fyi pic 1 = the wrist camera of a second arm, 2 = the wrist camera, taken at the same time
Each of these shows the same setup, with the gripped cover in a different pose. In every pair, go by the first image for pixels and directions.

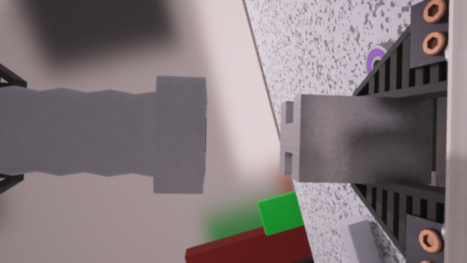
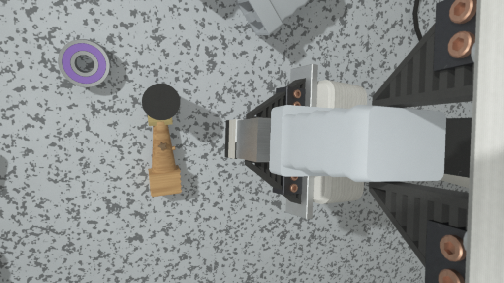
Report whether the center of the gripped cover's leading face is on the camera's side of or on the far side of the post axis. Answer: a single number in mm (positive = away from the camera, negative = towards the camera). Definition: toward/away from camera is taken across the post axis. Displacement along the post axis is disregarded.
0.0

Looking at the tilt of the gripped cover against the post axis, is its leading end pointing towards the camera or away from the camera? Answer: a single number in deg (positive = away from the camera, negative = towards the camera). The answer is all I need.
0

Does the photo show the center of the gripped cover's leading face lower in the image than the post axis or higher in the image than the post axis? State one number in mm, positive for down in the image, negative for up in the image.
0.0

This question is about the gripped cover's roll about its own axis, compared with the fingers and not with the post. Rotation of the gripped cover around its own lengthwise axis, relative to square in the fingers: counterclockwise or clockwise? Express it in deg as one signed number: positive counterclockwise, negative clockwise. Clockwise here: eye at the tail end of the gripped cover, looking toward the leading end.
0
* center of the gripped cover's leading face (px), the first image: [205, 135]
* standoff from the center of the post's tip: 26.9 mm

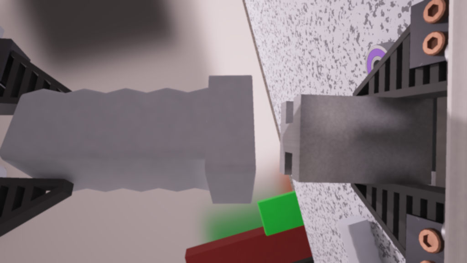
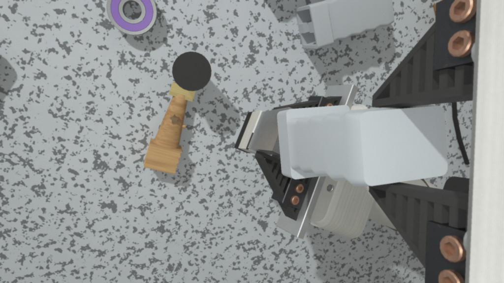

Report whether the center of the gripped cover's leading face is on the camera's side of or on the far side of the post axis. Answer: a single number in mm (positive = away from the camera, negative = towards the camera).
0.6

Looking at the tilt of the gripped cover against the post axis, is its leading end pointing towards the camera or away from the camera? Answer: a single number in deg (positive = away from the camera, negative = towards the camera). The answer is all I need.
-5

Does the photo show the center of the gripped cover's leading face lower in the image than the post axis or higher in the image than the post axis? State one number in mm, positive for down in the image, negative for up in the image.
1.9

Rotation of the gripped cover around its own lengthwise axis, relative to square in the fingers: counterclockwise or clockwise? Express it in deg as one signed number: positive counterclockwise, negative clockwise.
7
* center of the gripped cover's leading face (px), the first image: [251, 142]
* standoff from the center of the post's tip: 11.9 mm

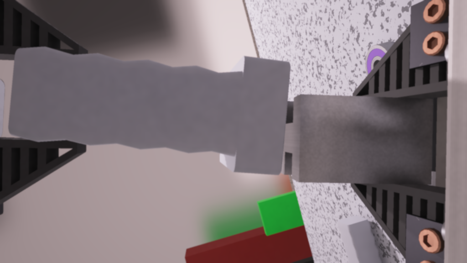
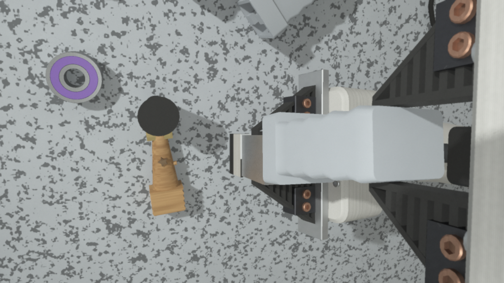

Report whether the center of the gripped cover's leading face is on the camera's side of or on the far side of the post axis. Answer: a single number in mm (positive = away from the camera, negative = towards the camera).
0.8

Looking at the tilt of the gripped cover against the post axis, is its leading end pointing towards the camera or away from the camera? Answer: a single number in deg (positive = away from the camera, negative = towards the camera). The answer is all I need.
6

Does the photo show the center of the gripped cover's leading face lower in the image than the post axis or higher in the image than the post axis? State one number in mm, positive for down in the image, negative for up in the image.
-5.6

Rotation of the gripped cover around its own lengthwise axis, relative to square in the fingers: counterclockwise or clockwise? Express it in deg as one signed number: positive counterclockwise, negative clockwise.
1
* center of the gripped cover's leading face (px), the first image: [269, 120]
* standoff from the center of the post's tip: 6.2 mm

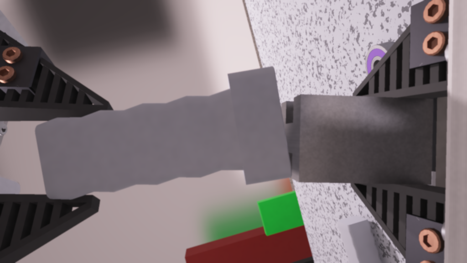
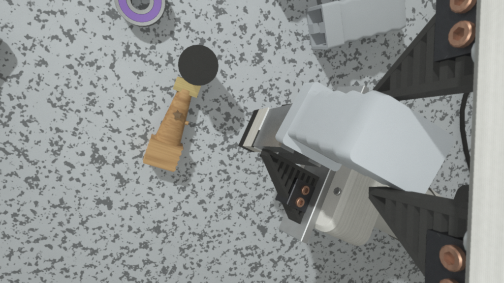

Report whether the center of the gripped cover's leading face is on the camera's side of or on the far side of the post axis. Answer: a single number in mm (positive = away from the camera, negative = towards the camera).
1.6

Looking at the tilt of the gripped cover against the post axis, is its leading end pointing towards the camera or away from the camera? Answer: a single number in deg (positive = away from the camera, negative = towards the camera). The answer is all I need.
-4

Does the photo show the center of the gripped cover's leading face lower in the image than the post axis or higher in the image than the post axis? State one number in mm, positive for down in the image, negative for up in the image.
-4.9

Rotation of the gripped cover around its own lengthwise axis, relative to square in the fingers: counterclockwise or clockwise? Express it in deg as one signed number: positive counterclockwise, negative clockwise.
-25
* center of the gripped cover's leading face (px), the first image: [275, 122]
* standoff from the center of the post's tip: 4.2 mm

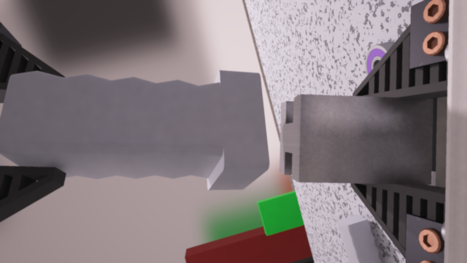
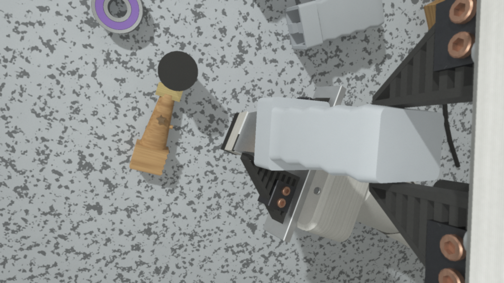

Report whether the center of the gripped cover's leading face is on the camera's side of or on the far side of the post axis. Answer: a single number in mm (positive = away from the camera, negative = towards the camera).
7.1

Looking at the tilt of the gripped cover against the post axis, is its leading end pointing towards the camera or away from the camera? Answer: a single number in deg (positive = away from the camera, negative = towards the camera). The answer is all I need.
9

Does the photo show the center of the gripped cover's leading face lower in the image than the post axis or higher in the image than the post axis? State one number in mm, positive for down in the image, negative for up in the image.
-0.5

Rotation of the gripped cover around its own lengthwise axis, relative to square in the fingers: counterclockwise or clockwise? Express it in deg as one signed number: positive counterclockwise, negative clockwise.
0
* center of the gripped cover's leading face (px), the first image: [250, 135]
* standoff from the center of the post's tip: 11.5 mm
